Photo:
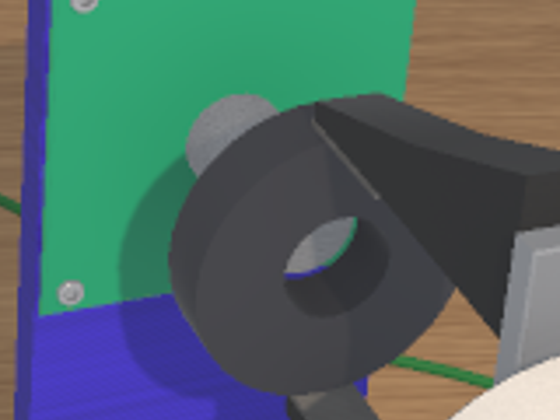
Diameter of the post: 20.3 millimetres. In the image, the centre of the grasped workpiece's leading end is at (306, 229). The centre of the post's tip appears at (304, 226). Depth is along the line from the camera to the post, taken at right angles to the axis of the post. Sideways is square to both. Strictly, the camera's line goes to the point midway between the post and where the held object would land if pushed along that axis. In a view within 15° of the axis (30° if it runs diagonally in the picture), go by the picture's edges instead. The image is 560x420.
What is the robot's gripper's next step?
It's lined up and straight, so push it straight on.

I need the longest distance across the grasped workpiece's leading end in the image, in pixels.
297 px

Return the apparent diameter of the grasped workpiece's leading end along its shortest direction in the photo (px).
222 px

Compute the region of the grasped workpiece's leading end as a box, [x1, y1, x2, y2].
[168, 98, 437, 354]

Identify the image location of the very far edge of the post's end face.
(329, 258)

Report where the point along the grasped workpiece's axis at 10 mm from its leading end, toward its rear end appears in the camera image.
(329, 258)

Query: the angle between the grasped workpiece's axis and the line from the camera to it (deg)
41.3°

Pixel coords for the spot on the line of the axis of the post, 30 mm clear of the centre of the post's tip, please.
(374, 315)

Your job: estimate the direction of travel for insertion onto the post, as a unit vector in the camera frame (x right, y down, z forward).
[-0.44, -0.43, 0.79]

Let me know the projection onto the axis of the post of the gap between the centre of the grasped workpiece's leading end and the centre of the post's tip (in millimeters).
1.3 mm

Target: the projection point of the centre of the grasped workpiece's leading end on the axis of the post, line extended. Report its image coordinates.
(307, 230)

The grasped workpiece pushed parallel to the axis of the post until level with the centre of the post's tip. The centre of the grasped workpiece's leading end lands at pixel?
(303, 226)
